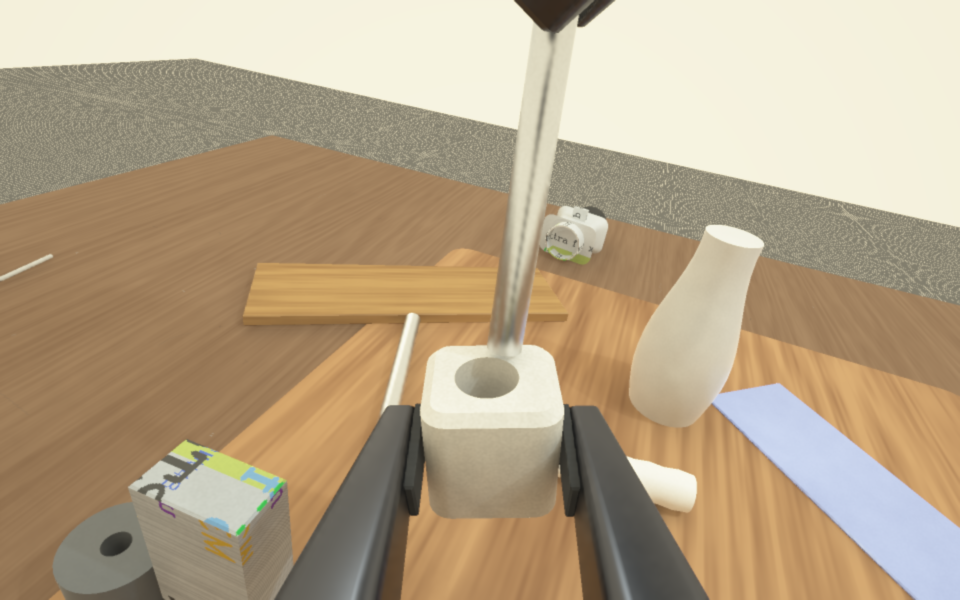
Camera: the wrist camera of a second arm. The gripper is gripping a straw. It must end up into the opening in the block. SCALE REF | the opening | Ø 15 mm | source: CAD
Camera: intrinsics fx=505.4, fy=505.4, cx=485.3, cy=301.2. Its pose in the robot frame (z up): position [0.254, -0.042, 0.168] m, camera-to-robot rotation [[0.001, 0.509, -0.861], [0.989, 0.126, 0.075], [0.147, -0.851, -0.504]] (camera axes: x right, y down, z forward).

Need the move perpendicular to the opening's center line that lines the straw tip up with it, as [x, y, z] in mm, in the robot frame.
[8.9, -4.2, -0.7]
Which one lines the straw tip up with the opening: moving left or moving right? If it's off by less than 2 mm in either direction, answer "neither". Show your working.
Tip at x=504, y=348, opening at x=486, y=376
Gap along the axis ≈ 1.6 mm
Pushed straight in, it lands at x=504, y=353
Its miss has a component of 17.3 px right
Scale that way ≈ 4.2 px/mm
Offset = 17.3 / 4.2 = 4.1 mm
Answer: Left
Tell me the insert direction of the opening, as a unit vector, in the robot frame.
[0.00, 0.16, -0.99]
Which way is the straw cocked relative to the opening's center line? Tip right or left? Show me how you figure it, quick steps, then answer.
Tip at x=504, y=348
50 mm back along its center line: x=537, y=134
If it were straight, that would be at x=506, y=138
The difference has a component of 33.0 px right
At about 4.97 px/mm, that's 33.0 / 4.97 = 6.6 mm
Its rear end leans asin(6.6 / 50) = 8° that way, so its tip points left
Answer: Left
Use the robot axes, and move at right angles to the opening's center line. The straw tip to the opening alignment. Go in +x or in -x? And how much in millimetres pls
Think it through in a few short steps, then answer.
Move right ≈ -4.1 mm, along [0.02, 0.99, 0.16]
Move away from the camera ≈ -9.0 mm, along [-1.00, 0.02, 0.00]
x: -4.1 × 0.02 + -9.0 × -1.0 = 8.9 mm
Answer: +x, 8.9 mm
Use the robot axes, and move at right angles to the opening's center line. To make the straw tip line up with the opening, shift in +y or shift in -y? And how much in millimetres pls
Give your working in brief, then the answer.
Move right ≈ -4.1 mm, along [0.02, 0.99, 0.16]
Move away from the camera ≈ -9.0 mm, along [-1.00, 0.02, 0.00]
y: -4.1 × 0.99 + -9.0 × 0.02 = -4.2 mm
Answer: -y, 4.2 mm
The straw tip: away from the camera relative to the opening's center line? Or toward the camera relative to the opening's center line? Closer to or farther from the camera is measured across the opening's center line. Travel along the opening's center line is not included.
Away
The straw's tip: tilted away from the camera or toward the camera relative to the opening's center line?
Toward
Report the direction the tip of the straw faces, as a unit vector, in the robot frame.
[0.17, 0.02, -0.98]
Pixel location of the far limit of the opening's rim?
x=487, y=357
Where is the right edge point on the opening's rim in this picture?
x=519, y=376
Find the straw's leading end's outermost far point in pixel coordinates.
x=503, y=340
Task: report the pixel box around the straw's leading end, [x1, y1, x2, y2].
[486, 340, 521, 356]
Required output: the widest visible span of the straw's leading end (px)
35 px
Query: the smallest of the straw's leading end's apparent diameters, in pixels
15 px
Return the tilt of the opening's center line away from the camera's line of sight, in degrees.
51°
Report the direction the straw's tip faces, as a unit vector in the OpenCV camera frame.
[-0.13, 0.93, 0.35]
